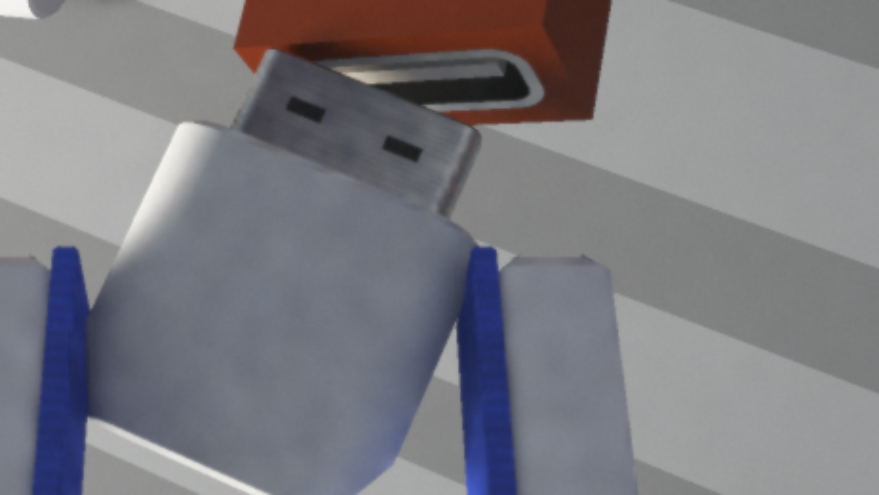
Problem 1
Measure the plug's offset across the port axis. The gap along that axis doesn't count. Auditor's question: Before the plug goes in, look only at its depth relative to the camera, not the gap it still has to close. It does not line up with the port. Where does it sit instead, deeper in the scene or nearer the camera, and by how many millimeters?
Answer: Nearer the camera, 0.8 mm
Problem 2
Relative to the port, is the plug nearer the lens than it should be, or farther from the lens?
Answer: Nearer
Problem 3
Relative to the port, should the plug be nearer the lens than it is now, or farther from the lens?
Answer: Farther
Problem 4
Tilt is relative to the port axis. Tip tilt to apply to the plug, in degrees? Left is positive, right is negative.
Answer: +12°
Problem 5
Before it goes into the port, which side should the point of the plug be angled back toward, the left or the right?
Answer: It should be angled back toward the left.
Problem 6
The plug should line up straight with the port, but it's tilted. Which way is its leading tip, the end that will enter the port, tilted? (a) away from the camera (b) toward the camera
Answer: b
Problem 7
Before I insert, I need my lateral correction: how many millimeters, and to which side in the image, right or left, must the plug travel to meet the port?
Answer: 2.5 mm, right
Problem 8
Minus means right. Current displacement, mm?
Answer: 2.5 mm
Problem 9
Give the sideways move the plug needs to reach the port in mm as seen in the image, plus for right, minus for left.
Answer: +2.5 mm
